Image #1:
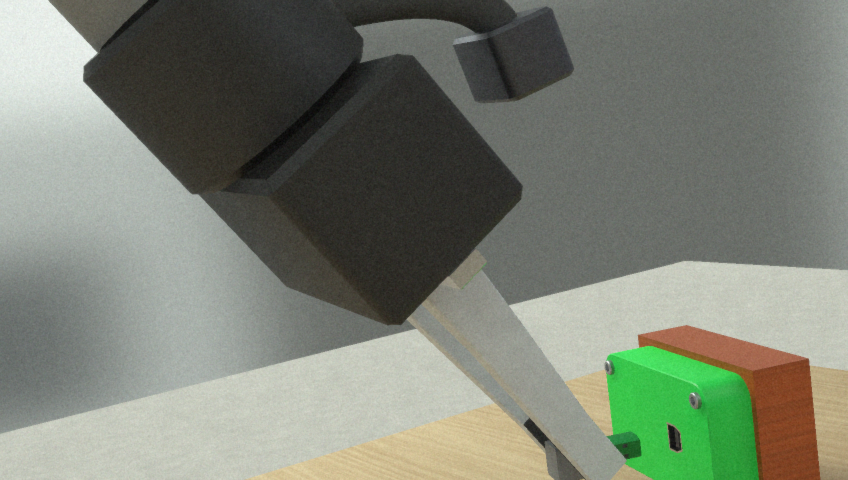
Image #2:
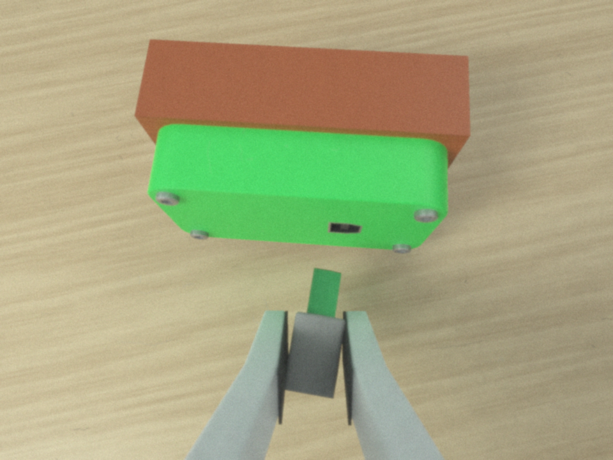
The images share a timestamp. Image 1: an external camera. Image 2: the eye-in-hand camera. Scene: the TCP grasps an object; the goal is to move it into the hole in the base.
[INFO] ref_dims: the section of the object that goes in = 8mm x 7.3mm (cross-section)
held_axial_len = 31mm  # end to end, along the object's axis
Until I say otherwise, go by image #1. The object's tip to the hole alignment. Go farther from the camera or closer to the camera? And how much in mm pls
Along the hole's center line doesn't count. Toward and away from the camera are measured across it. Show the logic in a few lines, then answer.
Image #1: leading end at [637, 445], hole at [674, 438]
Image #2: leading end at [327, 272], hole at [344, 228]
Let g be the gap along the axis, d the offset away from image #1's camera, and s the offset downward in image #1
s ≈ -0.8 mm
In image #1 it looks 12.9 mm out along the axis: 0.89 g + 0.45 d = 12.9
In image #2 it looks -3.9 mm across the axis (right is positive): -0.96 d + 0.29 s = -3.9
Solving: g = 12.6 mm, d = 3.8 mm
Final answer: closer, 3.8 mm

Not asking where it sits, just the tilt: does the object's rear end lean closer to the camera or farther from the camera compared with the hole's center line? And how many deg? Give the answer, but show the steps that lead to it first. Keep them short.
If it were straight, the object would be seen about 65° from end-on
It's seen about 70° from end-on
Its rear end leans 70 - 65 = 5° farther from the camera, so its leading end points closer to the camera
Final answer: farther, 5 degrees

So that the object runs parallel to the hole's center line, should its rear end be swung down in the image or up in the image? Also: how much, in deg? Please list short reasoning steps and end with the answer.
Leading end at [637, 445]
30 mm back along its center line: [554, 461]
If it were straight, that would be at [556, 463]
The difference has a component of 2.6 px up in the image
At about 3.05 px/mm, that's 2.6 / 3.05 = 0.9 mm
Its rear end leans asin(0.9 / 30) = 2° that way, so its leading end points down in the image
Final answer: down, 2 degrees
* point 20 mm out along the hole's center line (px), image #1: [622, 450]
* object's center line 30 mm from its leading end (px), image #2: [309, 389]
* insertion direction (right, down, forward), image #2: [0.08, -0.96, 0.28]
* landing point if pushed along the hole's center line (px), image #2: [330, 228]
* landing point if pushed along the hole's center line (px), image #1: [669, 437]
